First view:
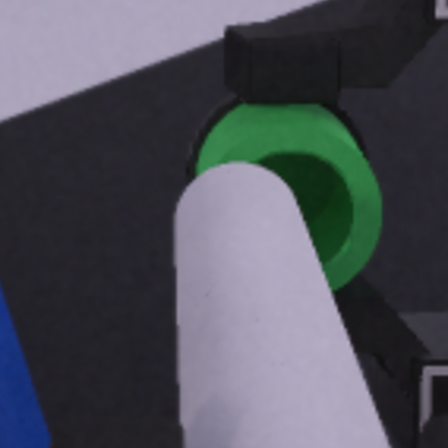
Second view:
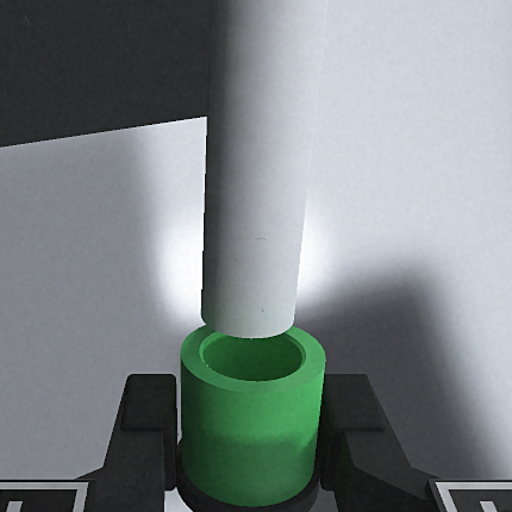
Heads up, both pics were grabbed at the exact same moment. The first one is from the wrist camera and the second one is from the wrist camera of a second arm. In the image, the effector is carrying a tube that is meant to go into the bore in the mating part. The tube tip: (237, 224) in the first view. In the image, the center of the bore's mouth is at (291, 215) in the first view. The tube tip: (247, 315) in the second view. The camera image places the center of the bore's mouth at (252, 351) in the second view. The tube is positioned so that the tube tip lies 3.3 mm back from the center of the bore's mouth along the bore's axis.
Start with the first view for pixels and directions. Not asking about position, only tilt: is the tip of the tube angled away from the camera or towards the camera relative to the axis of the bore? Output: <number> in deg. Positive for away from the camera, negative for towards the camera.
+1
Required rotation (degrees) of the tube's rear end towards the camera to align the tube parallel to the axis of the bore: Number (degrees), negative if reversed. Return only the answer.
-1
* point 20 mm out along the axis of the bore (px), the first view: (303, 252)
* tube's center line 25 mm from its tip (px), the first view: (246, 269)
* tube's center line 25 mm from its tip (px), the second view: (255, 189)
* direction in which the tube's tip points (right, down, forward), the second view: [-0.02, 0.91, 0.42]
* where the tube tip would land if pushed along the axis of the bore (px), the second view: (246, 330)
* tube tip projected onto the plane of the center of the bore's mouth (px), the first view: (236, 218)
